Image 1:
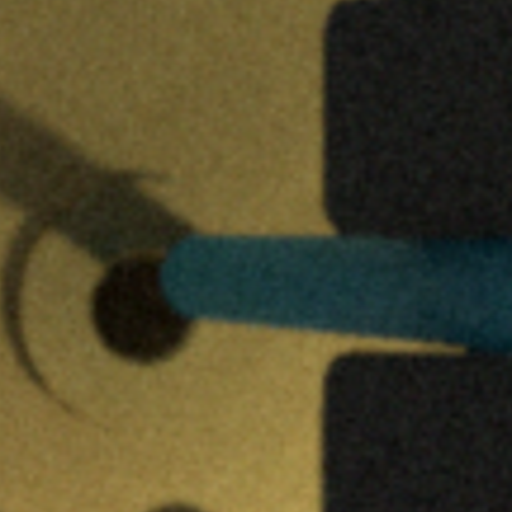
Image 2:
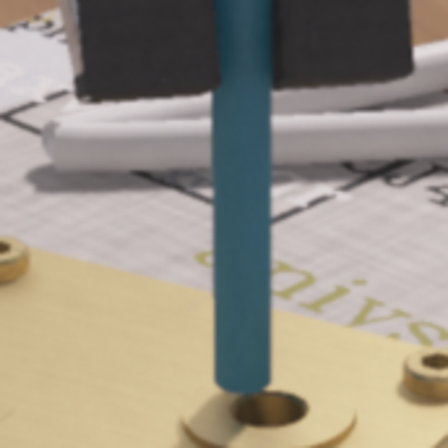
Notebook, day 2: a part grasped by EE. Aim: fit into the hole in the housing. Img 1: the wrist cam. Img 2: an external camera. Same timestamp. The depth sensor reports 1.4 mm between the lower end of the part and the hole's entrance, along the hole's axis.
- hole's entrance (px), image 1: [145, 306]
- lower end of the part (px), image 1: [203, 276]
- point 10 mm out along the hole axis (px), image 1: [209, 307]
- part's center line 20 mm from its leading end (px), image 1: [358, 286]
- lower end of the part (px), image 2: [243, 380]
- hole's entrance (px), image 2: [269, 409]
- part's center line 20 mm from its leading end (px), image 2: [242, 166]
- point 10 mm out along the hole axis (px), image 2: [266, 305]
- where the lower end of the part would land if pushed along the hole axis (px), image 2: [243, 395]
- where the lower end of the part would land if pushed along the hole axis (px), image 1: [194, 277]
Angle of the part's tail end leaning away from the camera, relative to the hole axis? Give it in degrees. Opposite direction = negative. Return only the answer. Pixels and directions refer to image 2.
1
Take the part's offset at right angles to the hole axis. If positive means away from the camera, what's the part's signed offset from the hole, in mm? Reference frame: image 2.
+3 mm
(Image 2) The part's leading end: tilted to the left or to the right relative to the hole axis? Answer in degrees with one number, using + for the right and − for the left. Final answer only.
-2
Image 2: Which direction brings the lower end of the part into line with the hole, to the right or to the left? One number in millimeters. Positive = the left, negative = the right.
-2
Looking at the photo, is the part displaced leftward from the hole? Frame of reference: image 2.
Yes
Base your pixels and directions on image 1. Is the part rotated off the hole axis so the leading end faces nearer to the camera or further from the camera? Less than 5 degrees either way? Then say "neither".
neither
